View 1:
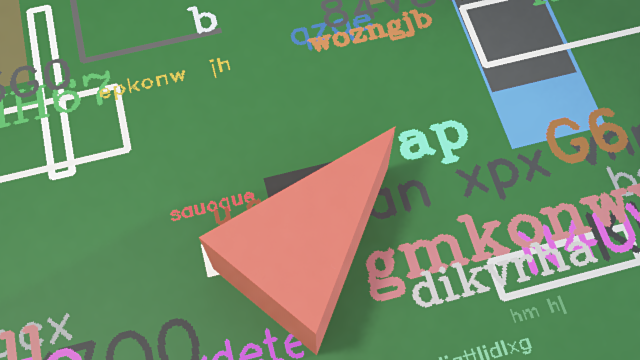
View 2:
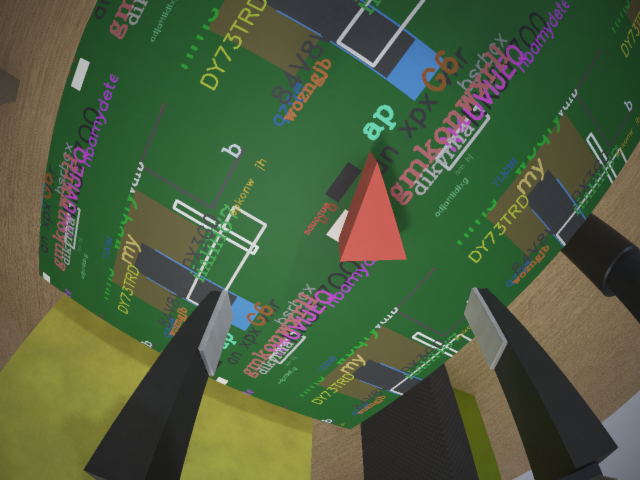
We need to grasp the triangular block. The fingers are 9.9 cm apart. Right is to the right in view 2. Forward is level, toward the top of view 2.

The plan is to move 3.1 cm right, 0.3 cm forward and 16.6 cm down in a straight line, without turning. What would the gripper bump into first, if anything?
Nothing
